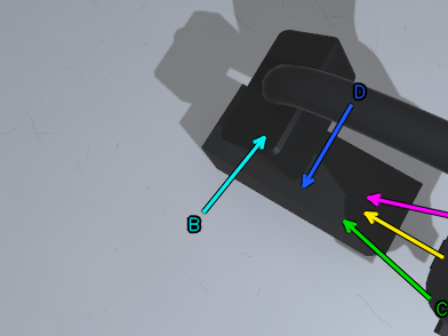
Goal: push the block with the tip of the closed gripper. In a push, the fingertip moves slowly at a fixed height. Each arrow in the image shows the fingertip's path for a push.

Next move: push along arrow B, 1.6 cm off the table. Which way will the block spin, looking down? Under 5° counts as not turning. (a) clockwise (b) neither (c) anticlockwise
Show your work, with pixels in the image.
The push goes from (204, 211) to (264, 137).
In the image, it goes mostly up.
The center of mass is at (308, 175). Projected to the push's height, it's at (307, 179).
The push's line passes left of the center of mass.
Pushing up, left of the center of mass, turns it clockwise.
Answer: a
